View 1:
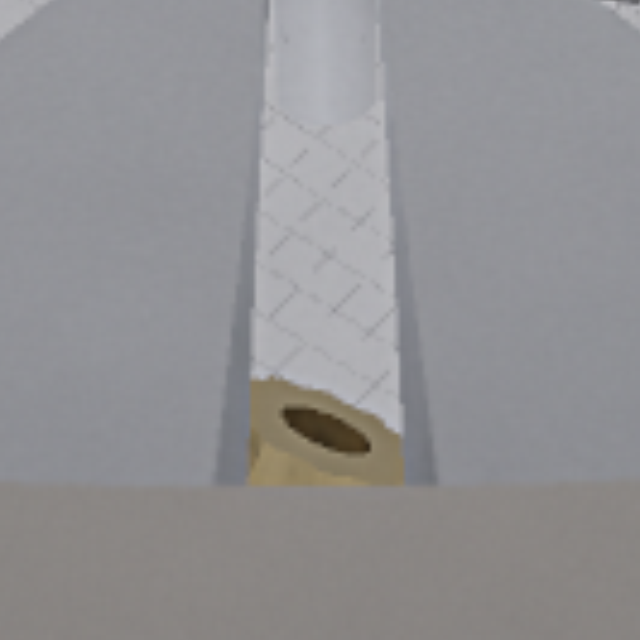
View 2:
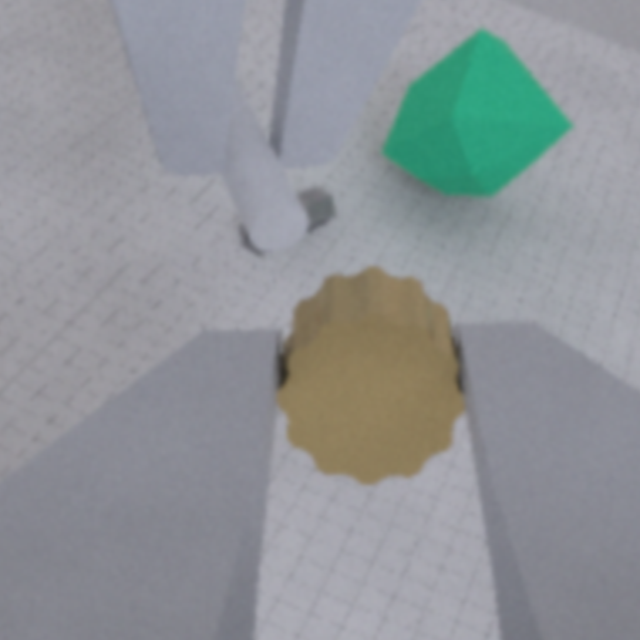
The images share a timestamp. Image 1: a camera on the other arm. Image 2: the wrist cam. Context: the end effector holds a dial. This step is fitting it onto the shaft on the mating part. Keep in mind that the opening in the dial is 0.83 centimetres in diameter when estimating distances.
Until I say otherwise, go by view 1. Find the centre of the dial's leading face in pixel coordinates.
[326, 430]
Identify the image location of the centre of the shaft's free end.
[327, 95]
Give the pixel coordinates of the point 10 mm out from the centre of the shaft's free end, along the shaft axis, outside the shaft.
[330, 192]
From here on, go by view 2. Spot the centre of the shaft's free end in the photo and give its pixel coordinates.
[279, 229]
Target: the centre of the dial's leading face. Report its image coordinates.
[370, 347]
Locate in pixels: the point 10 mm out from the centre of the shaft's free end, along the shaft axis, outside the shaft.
[305, 281]
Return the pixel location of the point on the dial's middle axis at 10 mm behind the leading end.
[371, 384]
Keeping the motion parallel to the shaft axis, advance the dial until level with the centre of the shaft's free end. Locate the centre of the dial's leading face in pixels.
[284, 180]
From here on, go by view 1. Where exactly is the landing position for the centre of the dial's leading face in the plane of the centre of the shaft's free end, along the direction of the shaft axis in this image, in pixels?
[316, 160]
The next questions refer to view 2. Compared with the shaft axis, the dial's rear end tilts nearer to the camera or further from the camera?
nearer
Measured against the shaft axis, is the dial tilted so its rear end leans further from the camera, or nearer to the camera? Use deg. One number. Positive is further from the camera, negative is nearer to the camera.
-33
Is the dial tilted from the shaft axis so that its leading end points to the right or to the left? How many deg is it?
right, 10°
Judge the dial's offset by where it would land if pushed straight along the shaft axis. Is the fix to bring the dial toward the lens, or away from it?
Away from the lens, 7.8 mm.
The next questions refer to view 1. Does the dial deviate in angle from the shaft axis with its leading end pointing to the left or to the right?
right
